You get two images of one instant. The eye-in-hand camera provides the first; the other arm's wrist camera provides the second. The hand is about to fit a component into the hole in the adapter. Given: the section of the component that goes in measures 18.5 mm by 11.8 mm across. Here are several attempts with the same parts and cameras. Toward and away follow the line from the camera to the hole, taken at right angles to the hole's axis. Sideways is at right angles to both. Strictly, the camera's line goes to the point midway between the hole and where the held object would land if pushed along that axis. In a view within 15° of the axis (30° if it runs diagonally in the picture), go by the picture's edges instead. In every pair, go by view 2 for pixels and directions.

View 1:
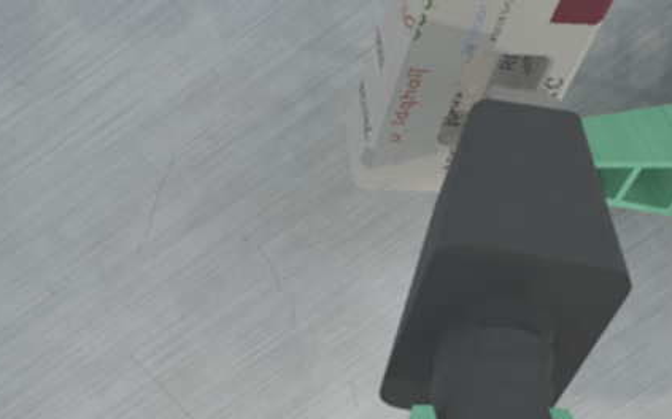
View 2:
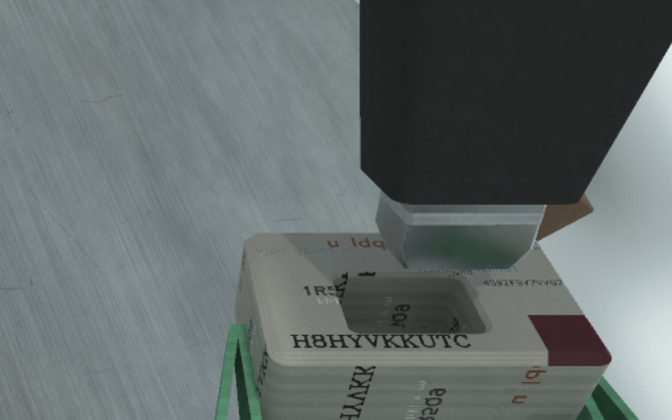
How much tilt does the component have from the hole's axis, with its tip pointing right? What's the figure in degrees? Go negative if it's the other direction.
5
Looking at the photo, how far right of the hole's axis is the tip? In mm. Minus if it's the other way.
2.7
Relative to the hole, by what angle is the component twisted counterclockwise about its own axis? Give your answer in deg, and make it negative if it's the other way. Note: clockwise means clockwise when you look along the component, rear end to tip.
2
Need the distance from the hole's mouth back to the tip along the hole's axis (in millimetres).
8.6

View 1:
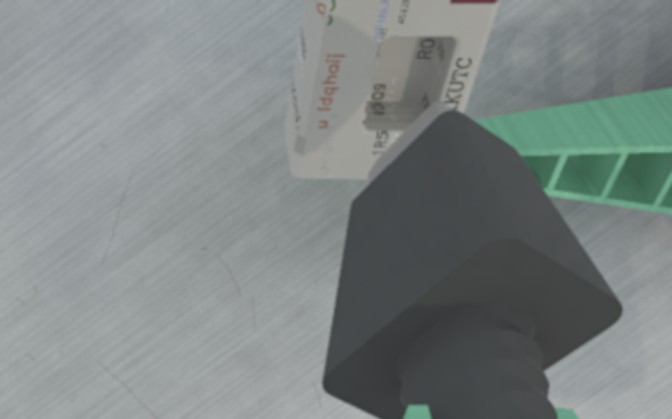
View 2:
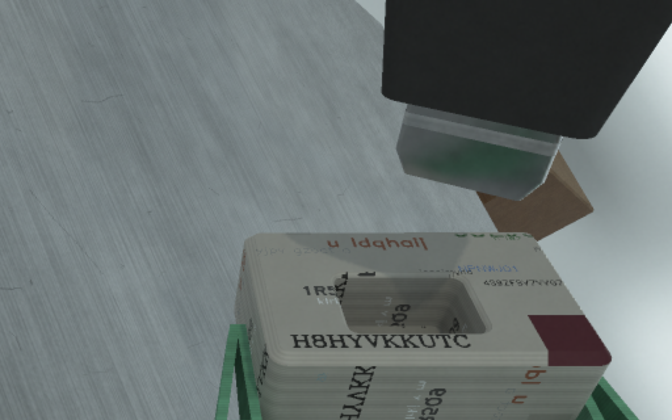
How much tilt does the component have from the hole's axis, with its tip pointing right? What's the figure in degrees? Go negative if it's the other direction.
1
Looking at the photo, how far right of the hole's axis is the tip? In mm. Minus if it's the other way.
1.8
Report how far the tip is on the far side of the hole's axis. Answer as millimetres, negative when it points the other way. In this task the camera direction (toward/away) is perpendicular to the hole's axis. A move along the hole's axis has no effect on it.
2.1
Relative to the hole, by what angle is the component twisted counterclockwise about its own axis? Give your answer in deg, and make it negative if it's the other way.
-31
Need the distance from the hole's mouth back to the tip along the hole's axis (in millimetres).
21.5

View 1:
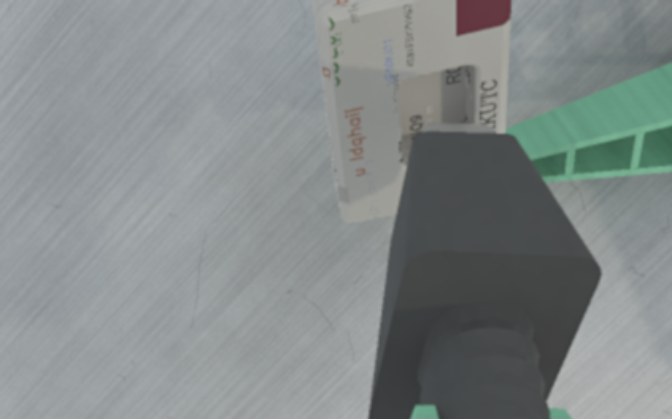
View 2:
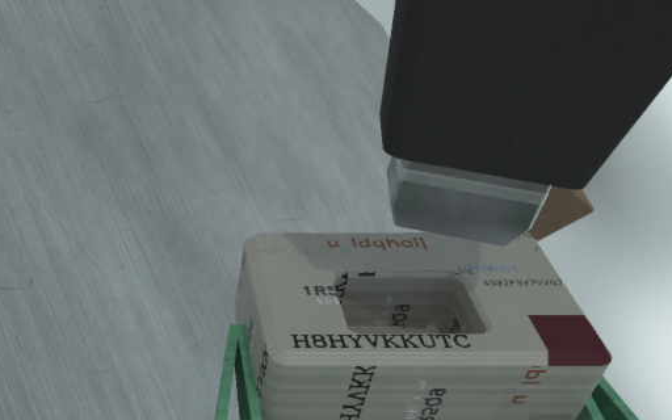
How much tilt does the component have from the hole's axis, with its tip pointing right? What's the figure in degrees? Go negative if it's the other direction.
-3
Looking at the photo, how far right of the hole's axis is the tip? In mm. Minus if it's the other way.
1.2
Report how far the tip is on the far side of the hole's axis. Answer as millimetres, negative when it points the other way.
1.6
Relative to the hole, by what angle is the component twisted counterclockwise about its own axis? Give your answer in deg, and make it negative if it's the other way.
-13
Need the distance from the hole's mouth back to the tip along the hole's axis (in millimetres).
14.0

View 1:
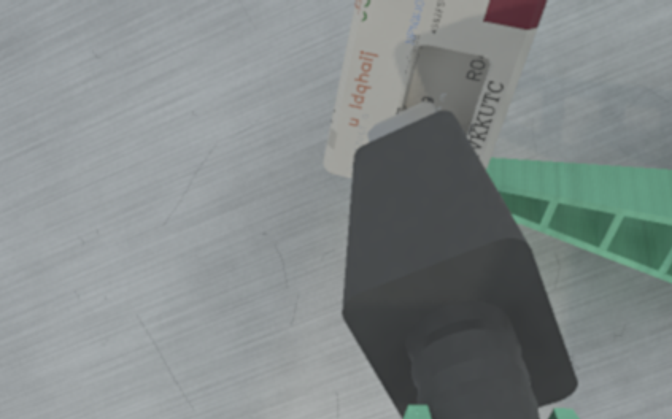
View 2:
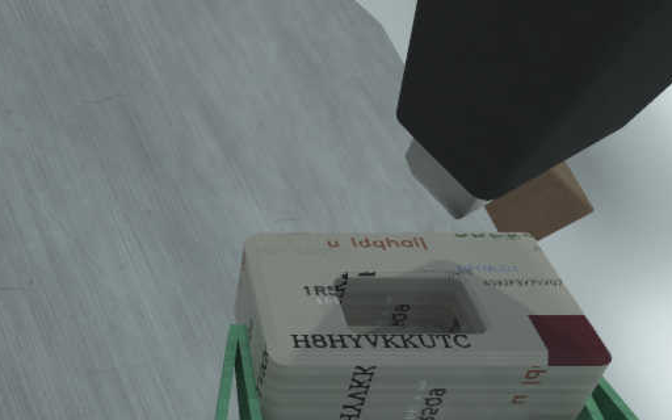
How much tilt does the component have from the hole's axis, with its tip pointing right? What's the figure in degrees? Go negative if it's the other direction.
-9
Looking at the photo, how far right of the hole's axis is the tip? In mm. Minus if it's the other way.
2.7
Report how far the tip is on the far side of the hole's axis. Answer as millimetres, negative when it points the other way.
3.1
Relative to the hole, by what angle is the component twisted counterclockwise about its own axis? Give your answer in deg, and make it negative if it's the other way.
31
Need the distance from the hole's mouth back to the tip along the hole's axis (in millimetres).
21.2

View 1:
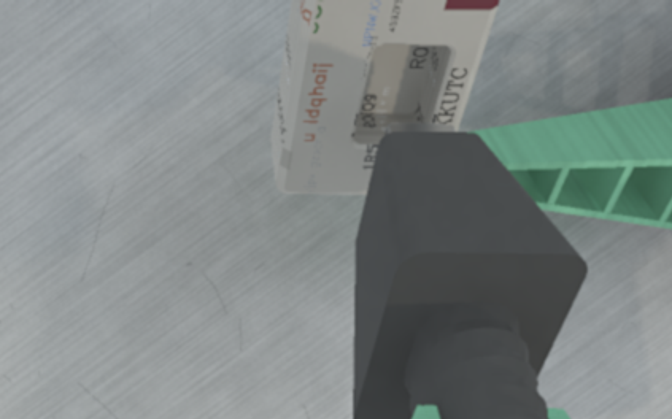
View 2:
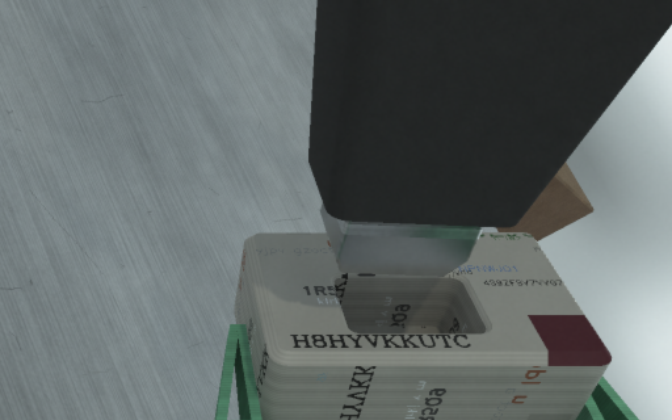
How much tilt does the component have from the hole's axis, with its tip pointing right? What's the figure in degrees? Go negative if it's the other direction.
-3
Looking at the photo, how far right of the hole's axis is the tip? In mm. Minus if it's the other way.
-5.3
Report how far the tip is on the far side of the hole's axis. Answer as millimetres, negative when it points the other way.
-3.5
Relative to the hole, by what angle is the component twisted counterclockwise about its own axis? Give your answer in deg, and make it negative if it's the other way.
0
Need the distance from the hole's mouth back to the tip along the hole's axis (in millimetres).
9.5
